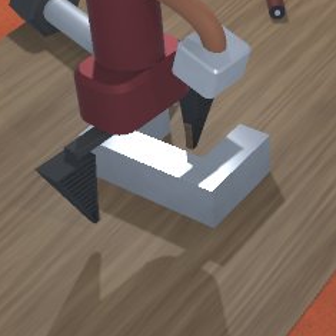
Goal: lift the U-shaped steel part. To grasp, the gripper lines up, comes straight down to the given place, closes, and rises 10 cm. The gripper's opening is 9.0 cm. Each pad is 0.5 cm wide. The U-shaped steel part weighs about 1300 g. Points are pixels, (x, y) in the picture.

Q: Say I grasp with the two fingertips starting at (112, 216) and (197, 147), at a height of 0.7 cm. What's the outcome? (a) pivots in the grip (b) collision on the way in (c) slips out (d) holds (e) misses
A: d
